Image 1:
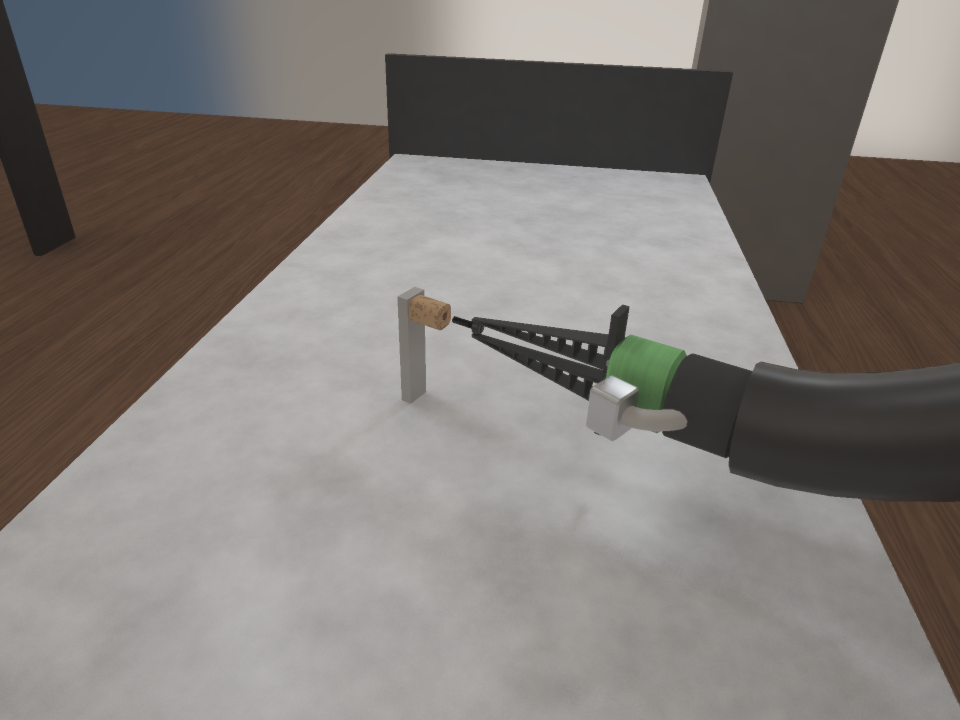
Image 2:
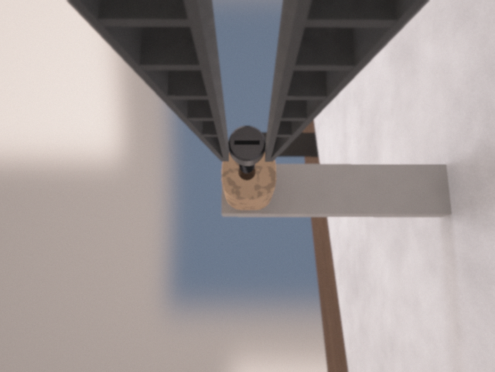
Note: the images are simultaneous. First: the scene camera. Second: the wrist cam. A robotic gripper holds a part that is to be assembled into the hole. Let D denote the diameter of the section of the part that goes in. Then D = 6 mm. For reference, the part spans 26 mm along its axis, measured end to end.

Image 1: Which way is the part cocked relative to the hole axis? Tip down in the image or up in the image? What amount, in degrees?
0°

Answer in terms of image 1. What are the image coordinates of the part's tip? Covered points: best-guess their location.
x=453, y=319

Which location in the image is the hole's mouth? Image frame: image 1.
x=444, y=316

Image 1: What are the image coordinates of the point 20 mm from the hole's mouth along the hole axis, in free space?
x=465, y=323

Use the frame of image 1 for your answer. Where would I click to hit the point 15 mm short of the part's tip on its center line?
x=469, y=324

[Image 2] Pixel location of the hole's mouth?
x=246, y=171

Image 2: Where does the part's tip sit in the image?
x=247, y=165

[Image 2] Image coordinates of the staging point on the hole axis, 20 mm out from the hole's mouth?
x=247, y=157

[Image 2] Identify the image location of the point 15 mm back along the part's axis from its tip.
x=247, y=153

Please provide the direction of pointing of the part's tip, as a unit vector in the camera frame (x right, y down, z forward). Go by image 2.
[0.00, 0.22, 0.97]

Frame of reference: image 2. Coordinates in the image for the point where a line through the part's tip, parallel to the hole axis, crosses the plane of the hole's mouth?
x=246, y=172

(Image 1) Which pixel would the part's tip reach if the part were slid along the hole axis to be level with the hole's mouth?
x=444, y=316
